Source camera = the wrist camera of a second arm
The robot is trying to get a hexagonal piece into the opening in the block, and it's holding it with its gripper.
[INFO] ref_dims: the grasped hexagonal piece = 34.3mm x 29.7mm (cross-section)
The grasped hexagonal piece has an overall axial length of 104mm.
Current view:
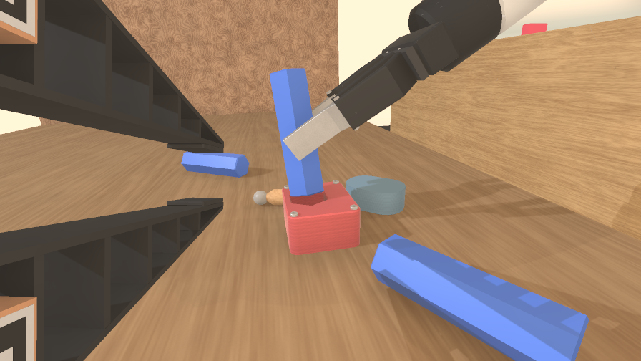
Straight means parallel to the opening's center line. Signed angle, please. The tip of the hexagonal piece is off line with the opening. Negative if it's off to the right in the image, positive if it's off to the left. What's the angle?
-6°
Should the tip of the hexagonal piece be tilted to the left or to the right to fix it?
The tip should be tilted to the left.
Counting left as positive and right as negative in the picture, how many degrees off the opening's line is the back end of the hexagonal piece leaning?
6°
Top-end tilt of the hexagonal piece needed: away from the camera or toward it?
The top end needs tilting 11° toward the camera.
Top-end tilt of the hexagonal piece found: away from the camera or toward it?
The top end is tilted 11° away from the camera.
